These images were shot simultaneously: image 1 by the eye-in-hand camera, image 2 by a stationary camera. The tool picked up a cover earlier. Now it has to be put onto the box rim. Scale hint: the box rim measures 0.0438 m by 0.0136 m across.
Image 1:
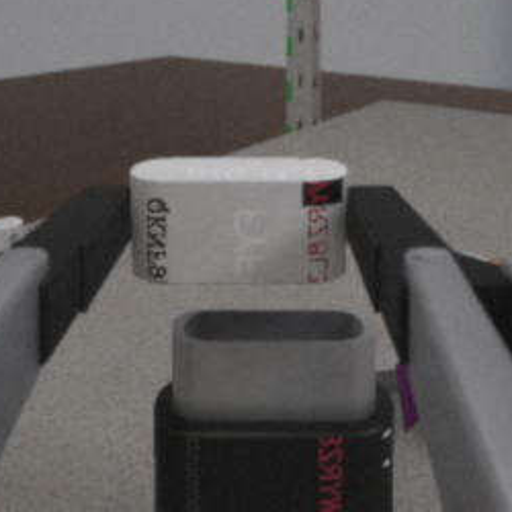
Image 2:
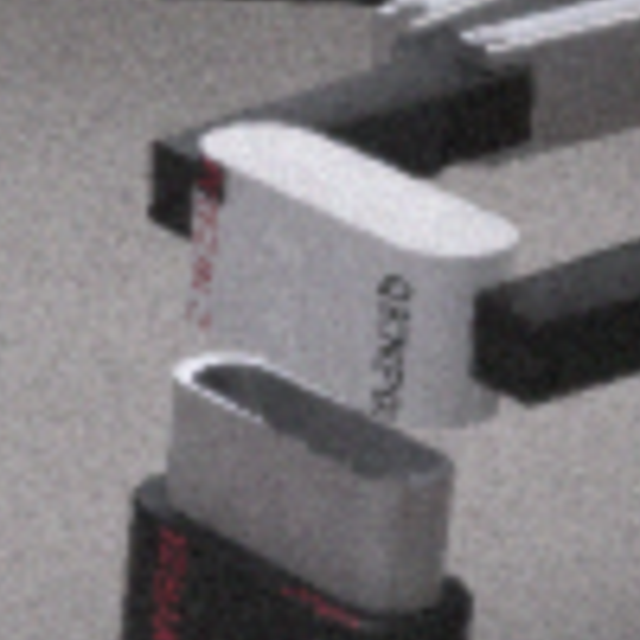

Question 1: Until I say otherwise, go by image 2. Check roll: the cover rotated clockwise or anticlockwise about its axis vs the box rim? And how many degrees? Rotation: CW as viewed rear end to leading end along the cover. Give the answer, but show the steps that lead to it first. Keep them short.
Across its leading end, its midline runs from x=286, y=372 to x=390, y=346
Matched to the box rim, that would run from x=286, y=372 to x=390, y=346
So it's rolled about 0°
=> 0°

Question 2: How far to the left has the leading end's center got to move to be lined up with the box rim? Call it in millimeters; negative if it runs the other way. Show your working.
Leading end at x=338, y=359, box rim at x=313, y=418
Gap along the axis ≈ 11.2 mm
Pushed straight on, it lands at x=330, y=445
Its miss has a component of 19.7 px to the right
Scale that way ≈ 8.33 px/mm
Offset = 19.7 / 8.33 = 2.4 mm
=> +2.4

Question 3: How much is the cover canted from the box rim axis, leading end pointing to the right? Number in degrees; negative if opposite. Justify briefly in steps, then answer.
Leading end at x=338, y=359
20 mm back along its center line: x=354, y=203
If it were straight, that would be at x=354, y=203
The difference has a component of 0.0 px to the right
At about 8.54 px/mm, that's 0.0 / 8.54 = 0.0 mm
Its rear end leans asin(0.0 / 20) = 0° that way
=> 0

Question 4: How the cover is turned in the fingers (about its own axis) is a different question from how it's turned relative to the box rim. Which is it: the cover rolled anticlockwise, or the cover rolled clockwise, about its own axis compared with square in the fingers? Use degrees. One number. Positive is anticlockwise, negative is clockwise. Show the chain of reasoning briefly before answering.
Across its leading end, its midline runs from x=286, y=372 to x=390, y=346
Square in the fingers, that would run from x=286, y=372 to x=390, y=346
So it's rolled about 0°
=> 0

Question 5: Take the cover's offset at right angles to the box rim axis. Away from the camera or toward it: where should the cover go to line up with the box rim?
Away from it

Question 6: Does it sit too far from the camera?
No.
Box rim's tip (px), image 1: x=273, y=325
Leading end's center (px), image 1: x=239, y=266
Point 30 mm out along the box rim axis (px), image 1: x=273, y=188
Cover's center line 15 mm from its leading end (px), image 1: x=239, y=199
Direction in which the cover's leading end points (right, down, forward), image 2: [-0.04, 0.92, 0.40]
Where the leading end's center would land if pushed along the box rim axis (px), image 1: x=239, y=315
